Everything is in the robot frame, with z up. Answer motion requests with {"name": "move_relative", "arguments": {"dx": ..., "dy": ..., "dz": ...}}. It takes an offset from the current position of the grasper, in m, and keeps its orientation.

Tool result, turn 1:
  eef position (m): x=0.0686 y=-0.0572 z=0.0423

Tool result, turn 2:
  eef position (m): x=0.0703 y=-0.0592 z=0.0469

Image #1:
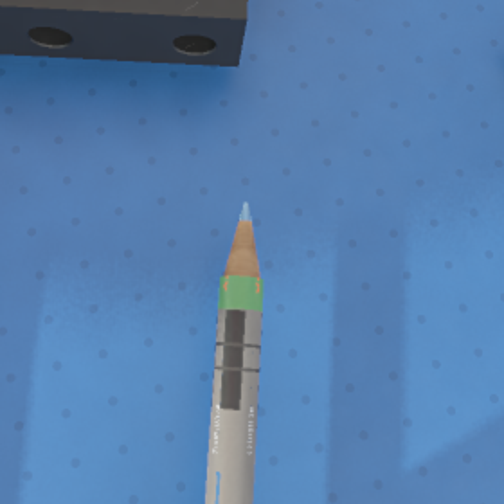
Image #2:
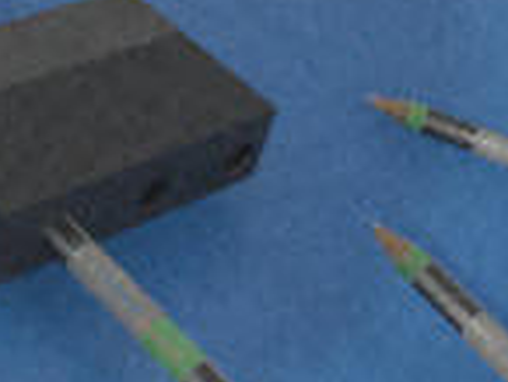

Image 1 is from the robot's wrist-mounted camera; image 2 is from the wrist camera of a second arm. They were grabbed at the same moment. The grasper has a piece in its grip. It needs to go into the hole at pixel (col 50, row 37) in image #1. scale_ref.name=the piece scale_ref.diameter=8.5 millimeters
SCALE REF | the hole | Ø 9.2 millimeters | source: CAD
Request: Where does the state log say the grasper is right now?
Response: x=0.0703 y=-0.0592 z=0.0469
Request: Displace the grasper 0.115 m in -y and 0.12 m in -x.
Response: {"name": "move_relative", "arguments": {"dx": -0.1200, "dy": -0.1150, "dz": 0.0000}}
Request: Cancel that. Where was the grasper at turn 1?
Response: x=0.0686 y=-0.0572 z=0.0423
